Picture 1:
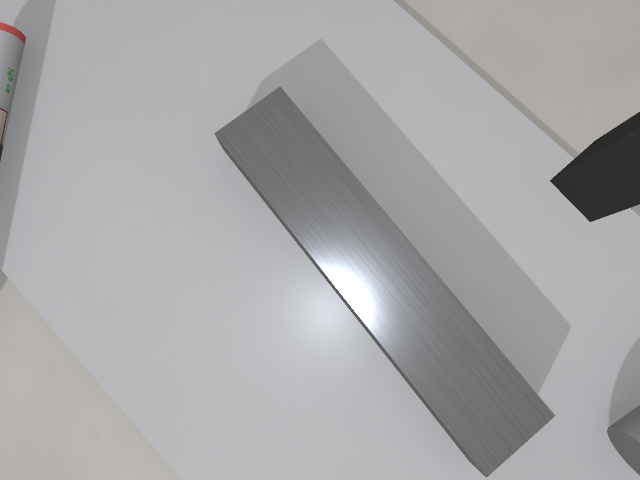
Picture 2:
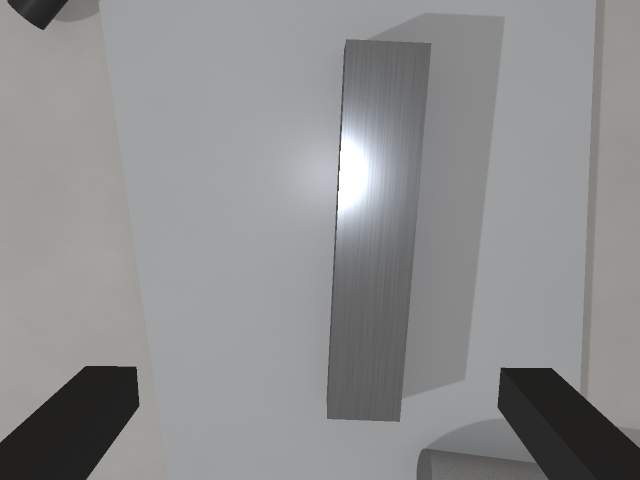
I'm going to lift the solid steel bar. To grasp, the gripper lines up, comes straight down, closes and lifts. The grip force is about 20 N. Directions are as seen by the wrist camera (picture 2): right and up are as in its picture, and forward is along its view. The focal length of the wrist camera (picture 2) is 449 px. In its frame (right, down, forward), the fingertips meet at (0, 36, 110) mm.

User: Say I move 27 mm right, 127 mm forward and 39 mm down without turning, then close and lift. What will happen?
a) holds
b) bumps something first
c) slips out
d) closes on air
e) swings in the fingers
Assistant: e

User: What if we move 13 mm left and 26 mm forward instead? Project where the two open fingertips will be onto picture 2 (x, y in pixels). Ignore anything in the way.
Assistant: (131, 355) and (421, 356)

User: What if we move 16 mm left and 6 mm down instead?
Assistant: (76, 408) and (434, 409)

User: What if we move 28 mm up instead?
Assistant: (139, 271) and (497, 273)

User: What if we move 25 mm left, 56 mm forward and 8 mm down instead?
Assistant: (134, 356) and (371, 357)
